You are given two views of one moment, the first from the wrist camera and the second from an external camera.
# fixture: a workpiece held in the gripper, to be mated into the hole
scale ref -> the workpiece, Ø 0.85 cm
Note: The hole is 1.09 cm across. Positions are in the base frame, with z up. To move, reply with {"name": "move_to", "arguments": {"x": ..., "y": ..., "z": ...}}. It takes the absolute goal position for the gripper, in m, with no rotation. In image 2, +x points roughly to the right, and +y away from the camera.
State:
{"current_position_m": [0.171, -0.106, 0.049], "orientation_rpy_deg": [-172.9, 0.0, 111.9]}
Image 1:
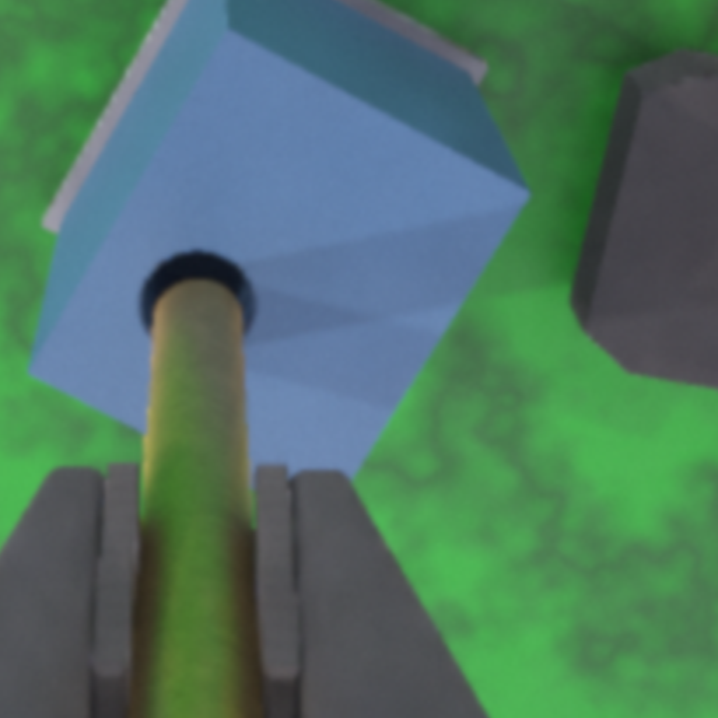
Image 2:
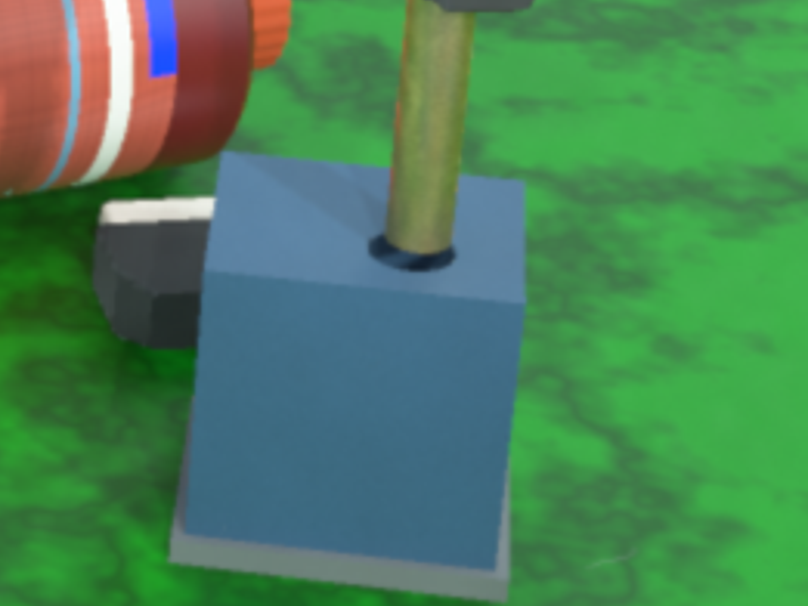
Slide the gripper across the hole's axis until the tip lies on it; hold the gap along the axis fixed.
{"name": "move_to", "arguments": {"x": 0.170, "y": -0.106, "z": 0.049}}
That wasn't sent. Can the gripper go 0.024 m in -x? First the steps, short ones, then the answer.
Now at [0.171, -0.106, 0.049]
Move by [-0.024, 0.000, 0.000]
x: 0.171 - 0.024 = 0.147
y: -0.106 + 0.000 = -0.106
z: 0.049 + 0.000 = 0.049
So: {"name": "move_to", "arguments": {"x": 0.147, "y": -0.106, "z": 0.049}}
